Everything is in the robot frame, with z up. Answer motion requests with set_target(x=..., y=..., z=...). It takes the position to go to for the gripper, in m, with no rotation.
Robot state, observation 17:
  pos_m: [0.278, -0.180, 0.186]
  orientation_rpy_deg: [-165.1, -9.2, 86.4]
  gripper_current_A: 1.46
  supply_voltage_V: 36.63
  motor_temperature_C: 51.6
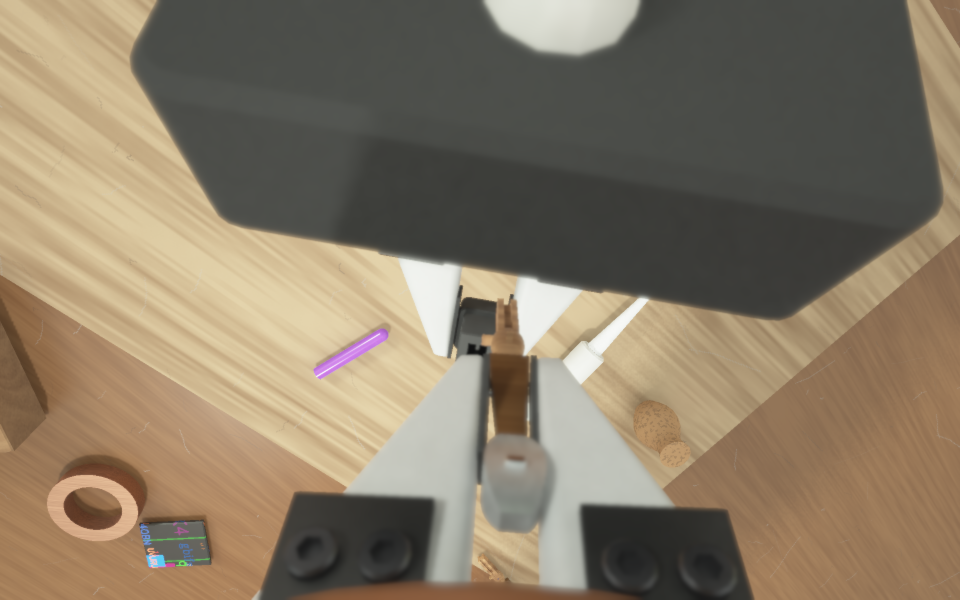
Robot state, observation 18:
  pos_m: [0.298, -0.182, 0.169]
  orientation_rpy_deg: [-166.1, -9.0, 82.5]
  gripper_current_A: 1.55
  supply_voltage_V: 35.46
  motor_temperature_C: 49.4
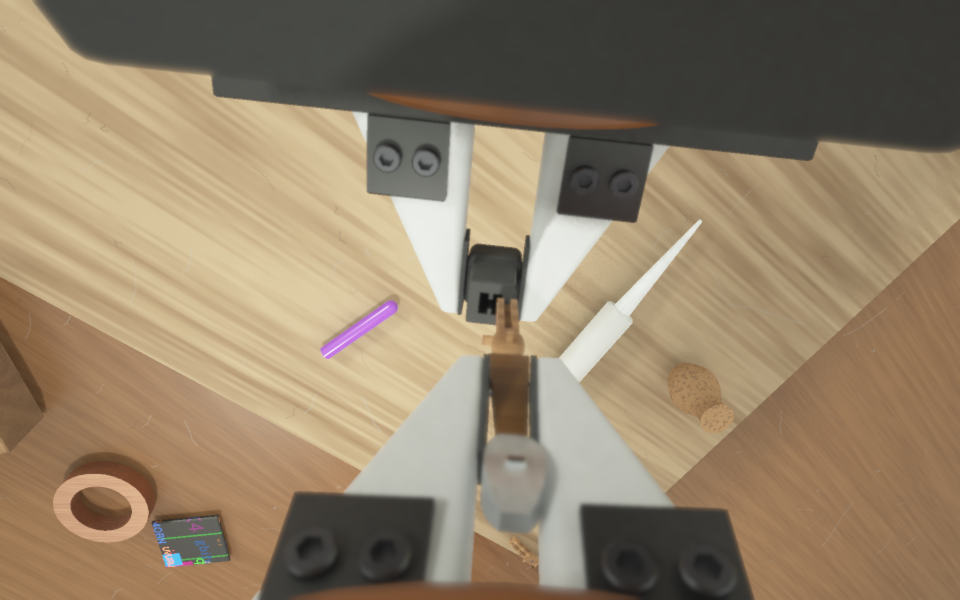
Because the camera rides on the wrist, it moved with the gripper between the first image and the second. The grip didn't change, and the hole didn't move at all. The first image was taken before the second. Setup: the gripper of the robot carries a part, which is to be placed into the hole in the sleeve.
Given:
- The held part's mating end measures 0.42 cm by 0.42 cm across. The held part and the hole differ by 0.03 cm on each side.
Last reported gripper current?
1.55 A
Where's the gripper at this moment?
[0.298, -0.182, 0.169]
